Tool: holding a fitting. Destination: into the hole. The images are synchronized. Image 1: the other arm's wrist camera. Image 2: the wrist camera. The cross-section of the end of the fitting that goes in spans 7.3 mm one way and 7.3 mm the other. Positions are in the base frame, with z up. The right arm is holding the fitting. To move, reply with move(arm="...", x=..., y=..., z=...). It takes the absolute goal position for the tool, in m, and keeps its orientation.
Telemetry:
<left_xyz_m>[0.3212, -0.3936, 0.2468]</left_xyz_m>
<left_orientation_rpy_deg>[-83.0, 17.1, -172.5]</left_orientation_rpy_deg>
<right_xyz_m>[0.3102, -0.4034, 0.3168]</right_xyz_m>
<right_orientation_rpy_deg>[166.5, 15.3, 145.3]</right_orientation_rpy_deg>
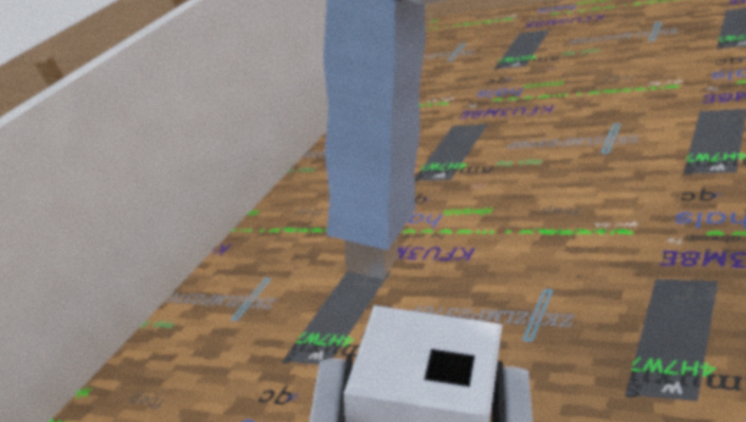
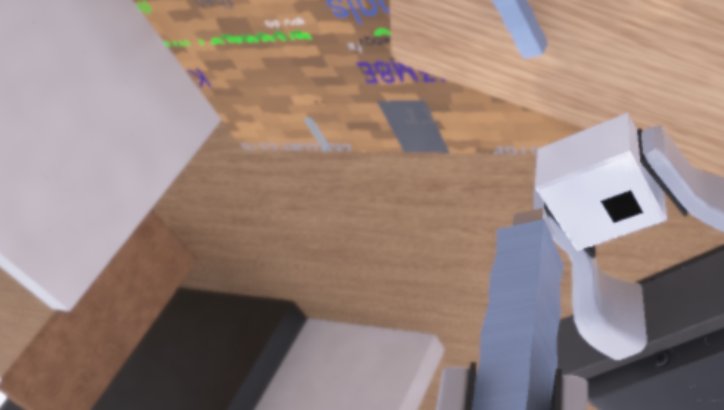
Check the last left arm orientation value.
[-83.0, 17.1, -172.5]
